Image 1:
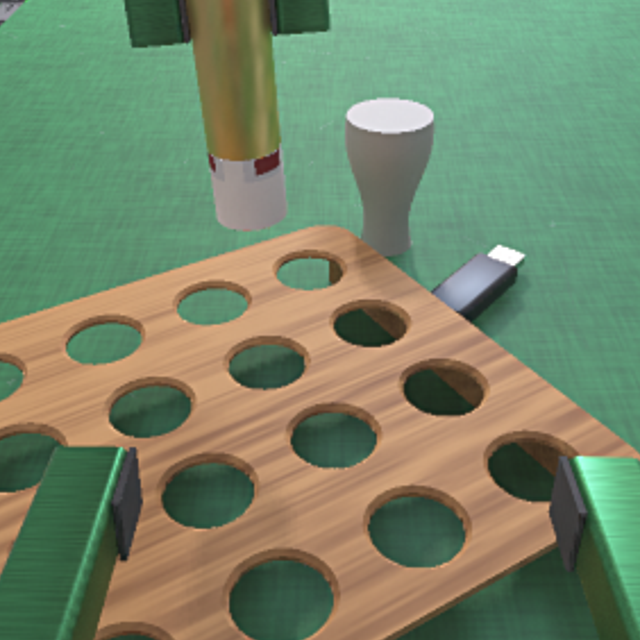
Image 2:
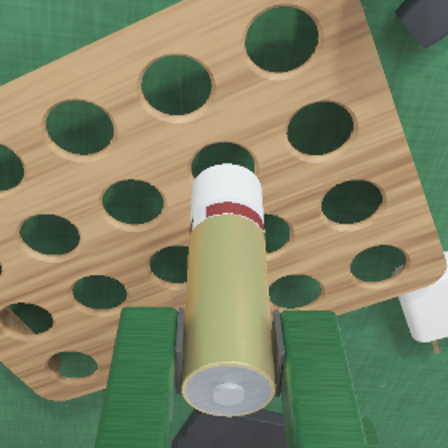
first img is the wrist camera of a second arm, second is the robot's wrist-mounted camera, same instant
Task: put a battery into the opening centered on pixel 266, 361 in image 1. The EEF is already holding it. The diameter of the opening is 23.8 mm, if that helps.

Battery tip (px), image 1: (252, 213)
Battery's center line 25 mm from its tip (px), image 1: (243, 135)
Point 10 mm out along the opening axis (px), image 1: (265, 334)
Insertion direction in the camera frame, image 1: [0.01, 0.81, 0.58]
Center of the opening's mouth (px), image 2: (223, 170)
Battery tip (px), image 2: (226, 191)
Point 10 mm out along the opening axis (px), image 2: (224, 187)
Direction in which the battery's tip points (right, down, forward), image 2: [0.02, -0.65, 0.76]
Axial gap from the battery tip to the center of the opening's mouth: 38.9 mm
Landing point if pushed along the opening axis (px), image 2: (220, 120)
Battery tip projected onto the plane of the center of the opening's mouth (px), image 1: (259, 320)
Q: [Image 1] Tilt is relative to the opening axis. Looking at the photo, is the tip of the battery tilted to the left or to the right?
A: To the right.
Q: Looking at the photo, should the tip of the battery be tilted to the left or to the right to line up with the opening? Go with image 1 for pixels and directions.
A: To the left.
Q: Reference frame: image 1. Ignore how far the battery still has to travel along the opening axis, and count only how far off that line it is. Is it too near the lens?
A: No
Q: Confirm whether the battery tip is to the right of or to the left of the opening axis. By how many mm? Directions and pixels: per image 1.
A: 1.5 mm left
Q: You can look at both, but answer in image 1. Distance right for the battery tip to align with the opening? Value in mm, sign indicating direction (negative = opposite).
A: 1.5
